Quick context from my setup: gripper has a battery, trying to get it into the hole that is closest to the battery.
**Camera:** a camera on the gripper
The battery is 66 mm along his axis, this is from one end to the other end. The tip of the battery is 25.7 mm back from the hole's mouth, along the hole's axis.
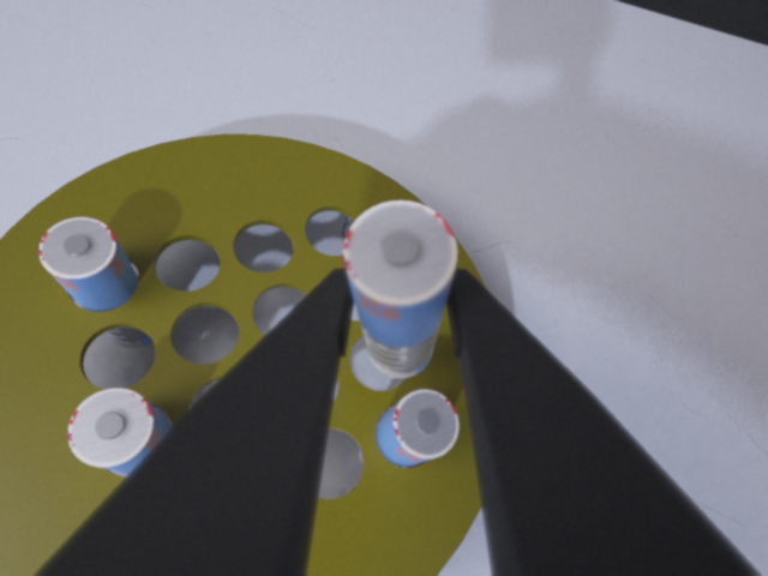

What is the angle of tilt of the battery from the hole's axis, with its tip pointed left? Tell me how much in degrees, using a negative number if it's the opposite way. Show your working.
Tip at [400, 345]
50 mm back along its center line: [400, 282]
If it were straight, that would be at [457, 270]
The difference has a component of 56.0 px left
At about 5.13 px/mm, that's 56.0 / 5.13 = 10.9 mm
Its top leans asin(10.9 / 50) = 13° that way, so its tip points right
Final answer: -13
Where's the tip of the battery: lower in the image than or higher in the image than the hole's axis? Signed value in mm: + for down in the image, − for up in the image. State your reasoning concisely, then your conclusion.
Tip at [400, 345], hole at [380, 360]
Gap along the axis ≈ 25.7 mm
Pushed straight in, it lands at [382, 368]
Its miss has a component of 7.9 px down in the image
Scale that way ≈ 3.03 px/mm
Offset = 7.9 / 3.03 = 2.6 mm
Final answer: 2.6
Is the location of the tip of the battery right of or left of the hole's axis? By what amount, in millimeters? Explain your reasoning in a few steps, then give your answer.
Tip at [400, 345], hole at [380, 360]
Gap along the axis ≈ 25.7 mm
Pushed straight in, it lands at [382, 368]
Its miss has a component of 2.3 px right
Scale that way ≈ 3.05 px/mm
Offset = 2.3 / 3.05 = 0.8 mm
Final answer: 0.8 mm right
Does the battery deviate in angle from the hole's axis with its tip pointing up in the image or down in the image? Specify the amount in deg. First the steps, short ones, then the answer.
Tip at [400, 345]
50 mm back along its center line: [400, 282]
If it were straight, that would be at [457, 270]
The difference has a component of 14.3 px down in the image
At about 4.82 px/mm, that's 14.3 / 4.82 = 3.0 mm
Its top leans asin(3.0 / 50) = 3° that way, so its tip points up in the image
Final answer: 3° up
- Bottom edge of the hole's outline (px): [379, 390]
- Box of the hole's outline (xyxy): [349, 331, 410, 390]
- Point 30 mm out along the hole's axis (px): [400, 331]
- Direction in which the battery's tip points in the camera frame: [0.00, 0.34, 0.94]
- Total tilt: 13°
